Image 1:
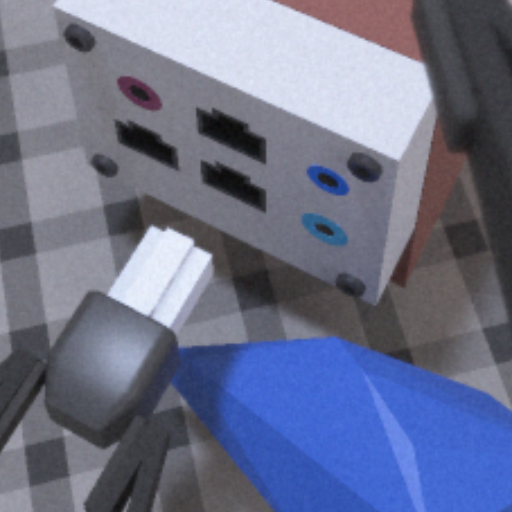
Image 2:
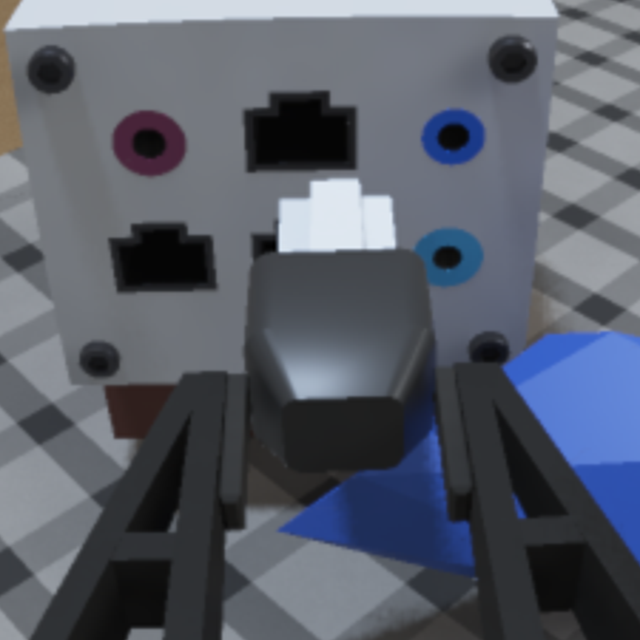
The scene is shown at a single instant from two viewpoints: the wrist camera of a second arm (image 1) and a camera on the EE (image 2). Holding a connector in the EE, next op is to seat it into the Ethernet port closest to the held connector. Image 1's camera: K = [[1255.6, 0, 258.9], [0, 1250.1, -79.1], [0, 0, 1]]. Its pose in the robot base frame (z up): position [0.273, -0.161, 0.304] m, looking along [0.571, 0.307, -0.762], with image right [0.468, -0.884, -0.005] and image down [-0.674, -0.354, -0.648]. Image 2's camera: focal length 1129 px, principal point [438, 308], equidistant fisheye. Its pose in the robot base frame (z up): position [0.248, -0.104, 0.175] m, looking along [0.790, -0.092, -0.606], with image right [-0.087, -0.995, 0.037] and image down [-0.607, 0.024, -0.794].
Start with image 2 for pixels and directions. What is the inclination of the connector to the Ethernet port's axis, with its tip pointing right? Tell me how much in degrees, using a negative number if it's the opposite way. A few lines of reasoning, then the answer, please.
Tip at [336, 222]
30 mm back along its center line: [342, 411]
If it were straight, that would be at [341, 411]
The difference has a component of 0.8 px right
At about 11.56 px/mm, that's 0.8 / 11.56 = 0.1 mm
Its back end leans asin(0.1 / 30) = 0° that way
=> 0
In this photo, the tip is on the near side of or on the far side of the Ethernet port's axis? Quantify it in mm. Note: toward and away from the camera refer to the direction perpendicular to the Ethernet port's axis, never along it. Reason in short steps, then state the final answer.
Image 2: tip at [336, 222], Ethernet port at [300, 139]
Image 1: tip at [183, 248], Ethernet port at [231, 135]
Let g be the gap along the axis, d the offset away from image 2's camera, and s the offset to the right in image 2
s ≈ 4.2 mm
In image 2 it looks 8.9 mm out along the axis: 0.48 g + 0.88 d - 0.03 s = 8.9
In image 1 it looks 20.1 mm out along the axis: 0.9 g + 0.42 d - 0.12 s = 20.1
Solving: g = 24.3 mm, d = -3.0 mm
=> Near side, 3.0 mm
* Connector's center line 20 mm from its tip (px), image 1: [119, 352]
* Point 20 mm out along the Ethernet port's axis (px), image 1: [175, 225]
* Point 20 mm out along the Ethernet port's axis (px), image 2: [298, 225]
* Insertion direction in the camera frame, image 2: [-0.09, -0.61, 0.79]
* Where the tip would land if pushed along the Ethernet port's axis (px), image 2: [333, 118]
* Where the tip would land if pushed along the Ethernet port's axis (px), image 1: [251, 136]
